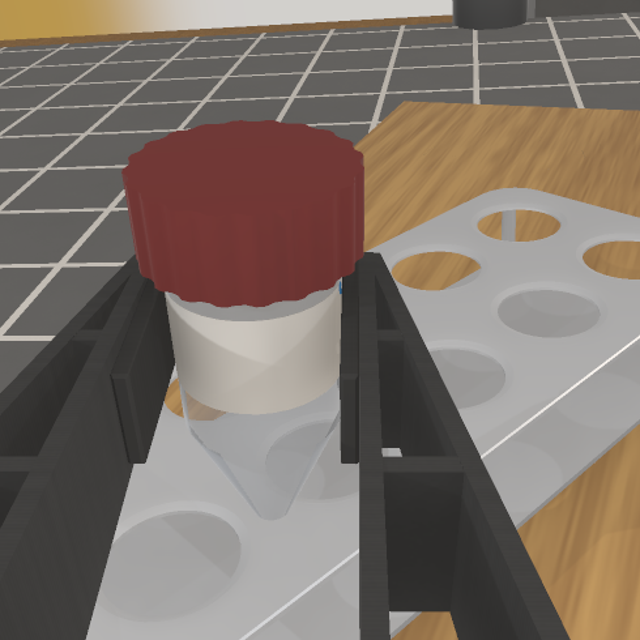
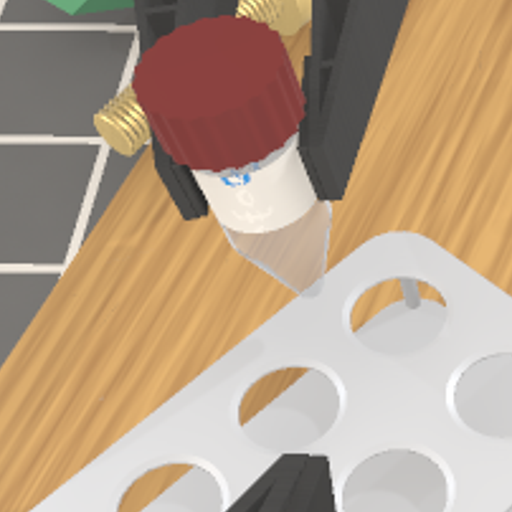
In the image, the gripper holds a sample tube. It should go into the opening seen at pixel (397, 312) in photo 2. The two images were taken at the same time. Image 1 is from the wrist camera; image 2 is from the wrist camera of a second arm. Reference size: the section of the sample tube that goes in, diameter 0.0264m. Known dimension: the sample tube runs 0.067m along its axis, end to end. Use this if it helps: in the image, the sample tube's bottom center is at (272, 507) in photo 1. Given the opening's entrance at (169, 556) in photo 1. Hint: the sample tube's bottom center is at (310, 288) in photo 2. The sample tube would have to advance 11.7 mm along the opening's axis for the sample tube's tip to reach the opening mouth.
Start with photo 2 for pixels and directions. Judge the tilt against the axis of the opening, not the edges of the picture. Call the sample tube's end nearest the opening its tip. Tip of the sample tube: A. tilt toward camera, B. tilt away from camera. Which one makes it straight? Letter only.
B
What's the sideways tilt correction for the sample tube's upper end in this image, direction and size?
Right, 3.5°
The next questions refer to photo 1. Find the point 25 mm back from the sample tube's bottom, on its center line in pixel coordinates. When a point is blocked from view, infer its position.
(263, 400)
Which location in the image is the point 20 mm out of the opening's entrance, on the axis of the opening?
(148, 477)
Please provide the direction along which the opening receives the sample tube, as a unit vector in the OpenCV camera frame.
[0.08, 0.84, 0.54]
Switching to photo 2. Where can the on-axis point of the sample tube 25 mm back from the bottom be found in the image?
(277, 217)
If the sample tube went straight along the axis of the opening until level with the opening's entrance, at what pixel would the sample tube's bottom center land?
(321, 317)
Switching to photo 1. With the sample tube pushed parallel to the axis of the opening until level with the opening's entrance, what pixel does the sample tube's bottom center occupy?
(280, 552)
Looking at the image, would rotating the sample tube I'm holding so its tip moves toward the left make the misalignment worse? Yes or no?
Yes
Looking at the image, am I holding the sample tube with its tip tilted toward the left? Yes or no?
Yes
